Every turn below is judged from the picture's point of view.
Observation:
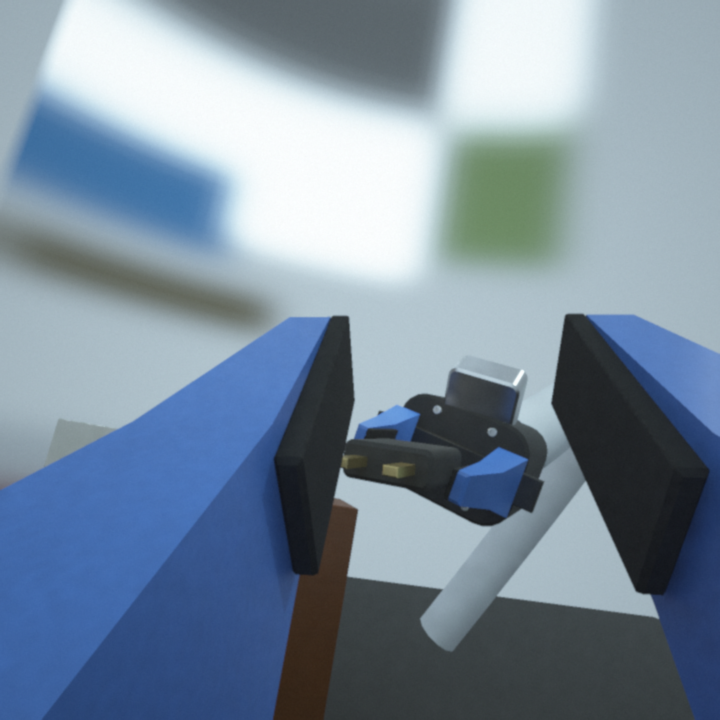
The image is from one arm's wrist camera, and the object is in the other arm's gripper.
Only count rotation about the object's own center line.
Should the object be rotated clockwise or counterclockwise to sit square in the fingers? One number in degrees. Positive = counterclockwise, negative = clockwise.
-15.6
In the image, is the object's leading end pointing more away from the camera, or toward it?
toward
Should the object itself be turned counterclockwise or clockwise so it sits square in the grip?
clockwise
